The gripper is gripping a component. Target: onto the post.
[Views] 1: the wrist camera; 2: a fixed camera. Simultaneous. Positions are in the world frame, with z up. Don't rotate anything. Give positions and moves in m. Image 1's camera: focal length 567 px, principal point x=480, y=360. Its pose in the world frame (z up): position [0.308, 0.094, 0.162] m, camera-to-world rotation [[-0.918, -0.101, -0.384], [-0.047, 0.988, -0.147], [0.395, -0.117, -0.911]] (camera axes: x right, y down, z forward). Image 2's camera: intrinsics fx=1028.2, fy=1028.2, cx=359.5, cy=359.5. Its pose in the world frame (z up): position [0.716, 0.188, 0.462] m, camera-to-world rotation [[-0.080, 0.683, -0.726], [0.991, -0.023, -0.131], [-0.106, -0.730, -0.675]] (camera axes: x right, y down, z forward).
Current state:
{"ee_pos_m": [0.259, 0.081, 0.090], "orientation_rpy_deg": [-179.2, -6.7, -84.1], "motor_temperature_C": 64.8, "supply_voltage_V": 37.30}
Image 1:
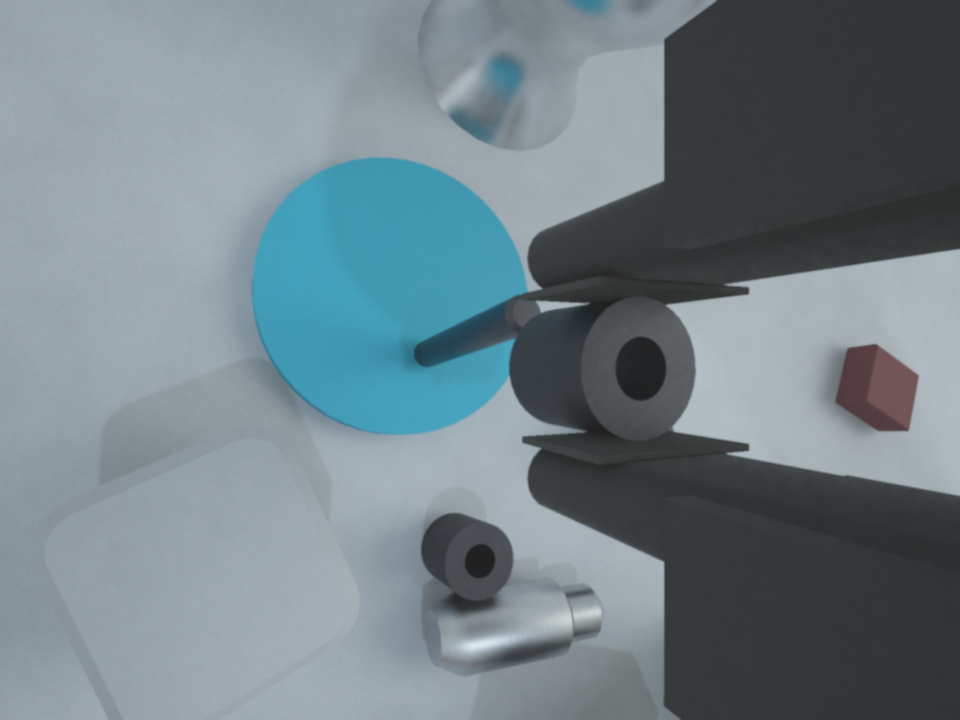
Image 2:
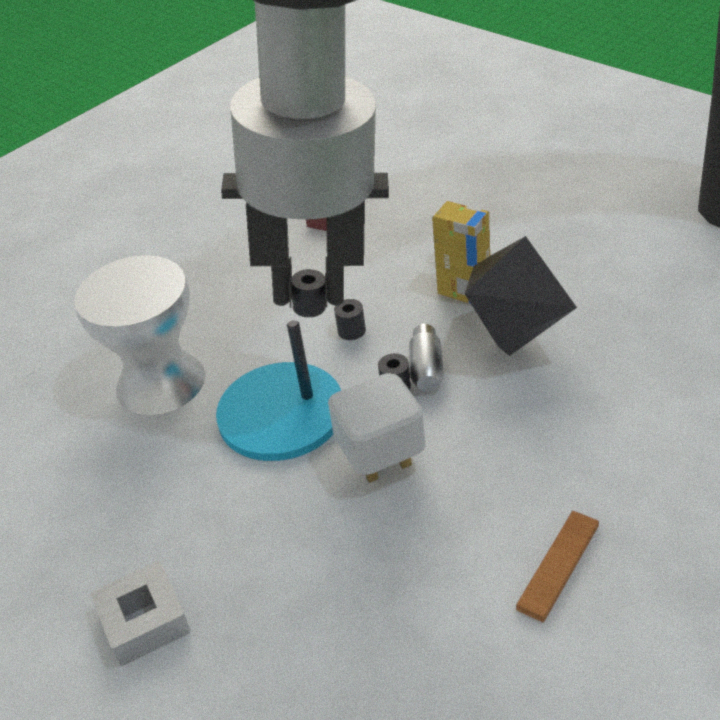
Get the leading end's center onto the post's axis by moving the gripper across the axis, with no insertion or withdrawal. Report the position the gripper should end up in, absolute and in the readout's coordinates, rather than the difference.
[0.260, 0.070, 0.090]

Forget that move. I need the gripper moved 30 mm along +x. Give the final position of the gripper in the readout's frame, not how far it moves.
[0.289, 0.081, 0.090]

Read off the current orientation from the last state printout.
[-179.2, -6.7, -84.1]
